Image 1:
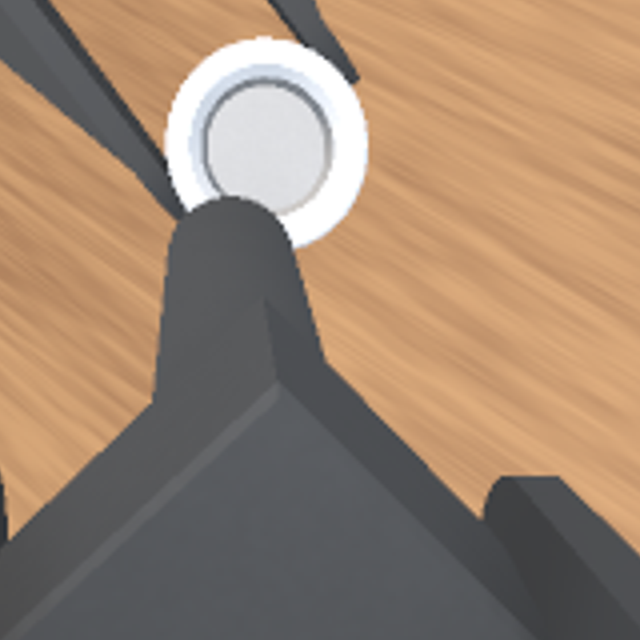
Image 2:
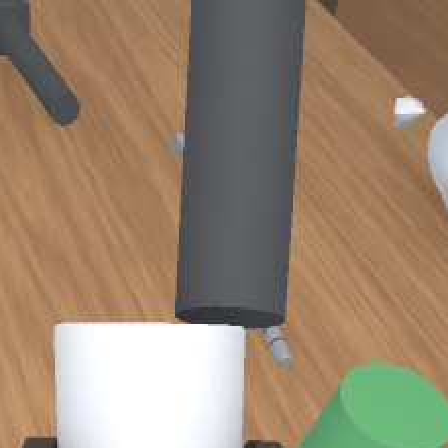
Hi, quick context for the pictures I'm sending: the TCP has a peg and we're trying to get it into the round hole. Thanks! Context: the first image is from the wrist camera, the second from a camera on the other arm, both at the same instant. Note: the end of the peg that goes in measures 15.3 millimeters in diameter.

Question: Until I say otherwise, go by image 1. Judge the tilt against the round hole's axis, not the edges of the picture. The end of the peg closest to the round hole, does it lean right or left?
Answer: It leans left.
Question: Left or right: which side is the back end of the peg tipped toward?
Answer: Right
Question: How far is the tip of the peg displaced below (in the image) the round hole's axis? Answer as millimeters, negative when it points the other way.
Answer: 12.8
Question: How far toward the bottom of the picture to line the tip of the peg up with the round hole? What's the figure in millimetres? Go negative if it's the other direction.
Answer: -12.8
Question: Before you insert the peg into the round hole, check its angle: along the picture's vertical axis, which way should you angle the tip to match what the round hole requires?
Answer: Down
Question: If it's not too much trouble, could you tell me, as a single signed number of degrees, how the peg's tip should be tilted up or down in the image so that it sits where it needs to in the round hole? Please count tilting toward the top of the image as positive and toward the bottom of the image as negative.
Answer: -8°
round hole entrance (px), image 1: (267, 148)
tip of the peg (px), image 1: (231, 261)
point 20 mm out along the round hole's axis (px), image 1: (269, 147)
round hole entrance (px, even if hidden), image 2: (150, 325)
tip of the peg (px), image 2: (229, 318)
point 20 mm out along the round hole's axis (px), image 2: (150, 152)
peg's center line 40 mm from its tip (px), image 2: (248, 15)
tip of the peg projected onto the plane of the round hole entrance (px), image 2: (229, 328)
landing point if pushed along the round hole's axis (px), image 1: (231, 260)
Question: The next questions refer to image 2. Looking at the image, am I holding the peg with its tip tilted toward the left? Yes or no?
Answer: Yes
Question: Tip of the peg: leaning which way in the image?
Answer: Left
